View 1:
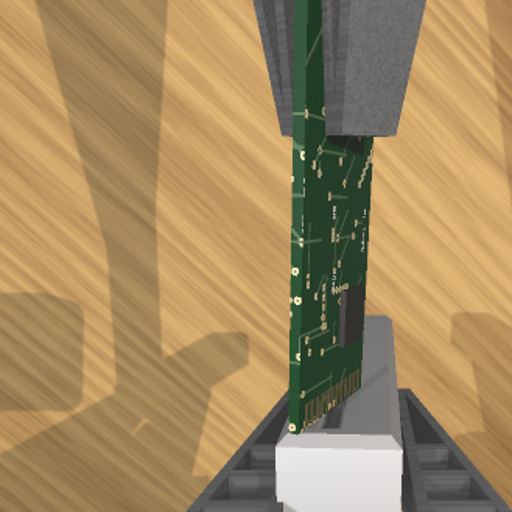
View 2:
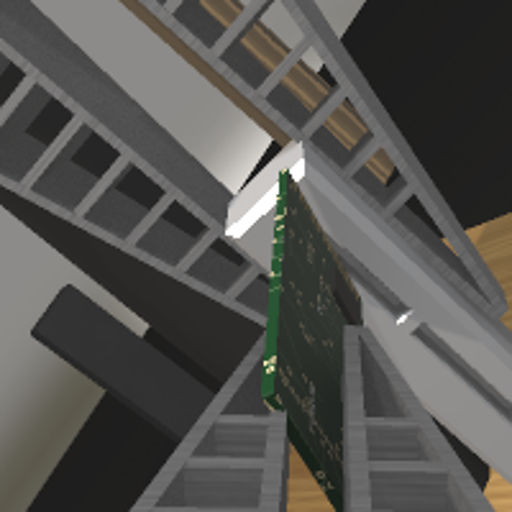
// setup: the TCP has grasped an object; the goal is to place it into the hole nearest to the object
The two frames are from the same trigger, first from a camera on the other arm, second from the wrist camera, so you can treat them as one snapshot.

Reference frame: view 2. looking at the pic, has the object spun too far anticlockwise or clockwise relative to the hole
clockwise
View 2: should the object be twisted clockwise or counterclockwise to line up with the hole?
counterclockwise
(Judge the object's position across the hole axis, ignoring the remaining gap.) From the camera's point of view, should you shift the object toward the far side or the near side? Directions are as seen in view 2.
The far side
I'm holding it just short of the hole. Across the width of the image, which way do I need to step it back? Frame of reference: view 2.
To the right.
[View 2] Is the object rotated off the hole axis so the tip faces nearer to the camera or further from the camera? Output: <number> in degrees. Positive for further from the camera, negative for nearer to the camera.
-1
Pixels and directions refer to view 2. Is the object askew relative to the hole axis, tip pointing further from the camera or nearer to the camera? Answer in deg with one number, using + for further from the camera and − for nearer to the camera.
-1
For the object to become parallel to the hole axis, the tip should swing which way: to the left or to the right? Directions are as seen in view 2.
left
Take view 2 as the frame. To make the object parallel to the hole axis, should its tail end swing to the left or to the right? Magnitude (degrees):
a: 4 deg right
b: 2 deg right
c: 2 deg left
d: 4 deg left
b
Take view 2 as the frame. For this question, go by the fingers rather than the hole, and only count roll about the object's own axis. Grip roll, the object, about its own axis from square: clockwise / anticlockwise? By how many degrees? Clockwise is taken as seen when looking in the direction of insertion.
anticlockwise, 28 deg
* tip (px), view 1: (328, 408)
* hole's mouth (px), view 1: (335, 400)
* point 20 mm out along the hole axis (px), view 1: (335, 281)
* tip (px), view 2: (321, 236)
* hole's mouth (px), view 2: (348, 265)
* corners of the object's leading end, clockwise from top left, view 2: (279, 171), (287, 166), (361, 297), (353, 301)
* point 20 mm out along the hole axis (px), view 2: (355, 319)
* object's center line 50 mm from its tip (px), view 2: (322, 402)
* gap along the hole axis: 0.8 mm
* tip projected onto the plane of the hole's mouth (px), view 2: (321, 234)
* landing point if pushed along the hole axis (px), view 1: (328, 413)
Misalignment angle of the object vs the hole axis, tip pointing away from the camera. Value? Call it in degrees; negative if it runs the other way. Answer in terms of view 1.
0
